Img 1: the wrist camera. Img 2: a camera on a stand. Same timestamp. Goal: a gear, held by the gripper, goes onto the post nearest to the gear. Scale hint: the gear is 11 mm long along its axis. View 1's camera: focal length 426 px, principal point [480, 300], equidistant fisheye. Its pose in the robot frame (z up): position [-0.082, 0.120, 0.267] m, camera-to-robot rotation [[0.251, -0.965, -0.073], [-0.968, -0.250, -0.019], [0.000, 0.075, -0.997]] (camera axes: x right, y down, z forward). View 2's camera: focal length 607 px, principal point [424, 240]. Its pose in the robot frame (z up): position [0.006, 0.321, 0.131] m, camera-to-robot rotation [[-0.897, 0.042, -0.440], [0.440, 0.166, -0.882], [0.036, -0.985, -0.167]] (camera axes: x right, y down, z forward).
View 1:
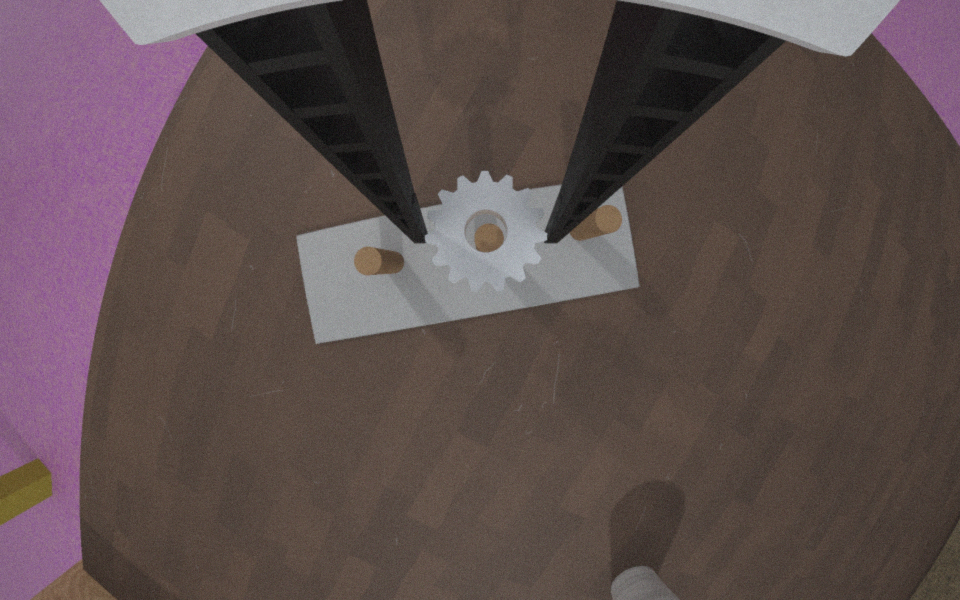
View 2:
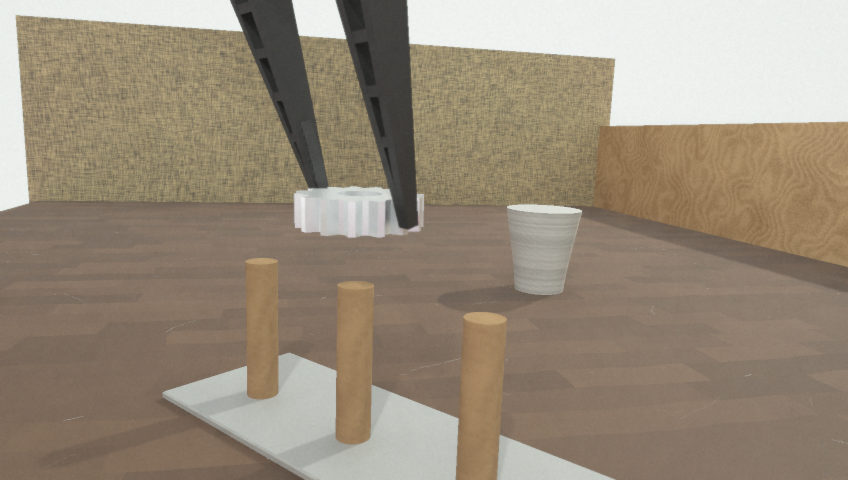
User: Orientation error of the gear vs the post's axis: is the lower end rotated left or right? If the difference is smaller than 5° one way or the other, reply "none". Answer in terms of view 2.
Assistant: none
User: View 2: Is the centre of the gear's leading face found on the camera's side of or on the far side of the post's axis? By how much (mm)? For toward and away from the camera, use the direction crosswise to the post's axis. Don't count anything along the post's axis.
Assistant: 1.5 mm to the camera's side
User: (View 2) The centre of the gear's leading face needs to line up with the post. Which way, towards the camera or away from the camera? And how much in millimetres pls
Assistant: 1.5 mm away
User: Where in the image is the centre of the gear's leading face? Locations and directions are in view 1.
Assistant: [485, 234]
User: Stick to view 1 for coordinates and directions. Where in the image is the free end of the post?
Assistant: [489, 238]
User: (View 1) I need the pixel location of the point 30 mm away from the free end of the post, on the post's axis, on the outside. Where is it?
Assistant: [490, 232]
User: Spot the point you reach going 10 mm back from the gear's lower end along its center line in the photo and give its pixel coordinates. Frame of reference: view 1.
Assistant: [485, 231]
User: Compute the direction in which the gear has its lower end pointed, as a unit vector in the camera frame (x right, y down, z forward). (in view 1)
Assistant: [0.01, -0.05, 1.00]
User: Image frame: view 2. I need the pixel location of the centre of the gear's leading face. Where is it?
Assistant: [359, 225]
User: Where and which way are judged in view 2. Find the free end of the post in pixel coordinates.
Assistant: [355, 285]
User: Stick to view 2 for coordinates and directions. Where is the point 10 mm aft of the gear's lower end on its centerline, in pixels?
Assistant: [359, 197]
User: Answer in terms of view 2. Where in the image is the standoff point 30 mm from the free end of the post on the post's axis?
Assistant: [357, 202]
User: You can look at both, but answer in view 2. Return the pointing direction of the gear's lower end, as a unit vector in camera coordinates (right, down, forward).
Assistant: [-0.03, 0.98, 0.19]
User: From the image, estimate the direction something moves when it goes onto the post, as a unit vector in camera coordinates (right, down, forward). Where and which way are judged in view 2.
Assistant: [-0.04, 0.99, 0.17]
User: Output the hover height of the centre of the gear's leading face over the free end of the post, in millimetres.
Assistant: 22.0
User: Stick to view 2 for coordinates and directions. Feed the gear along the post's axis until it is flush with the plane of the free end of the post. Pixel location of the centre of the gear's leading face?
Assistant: [358, 286]
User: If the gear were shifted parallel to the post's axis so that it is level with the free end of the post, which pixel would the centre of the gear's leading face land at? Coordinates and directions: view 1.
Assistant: [485, 237]
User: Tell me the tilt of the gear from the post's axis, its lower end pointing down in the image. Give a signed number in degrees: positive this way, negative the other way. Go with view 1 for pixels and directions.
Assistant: 1
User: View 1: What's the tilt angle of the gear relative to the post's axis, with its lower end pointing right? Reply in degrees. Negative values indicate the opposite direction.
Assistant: 1
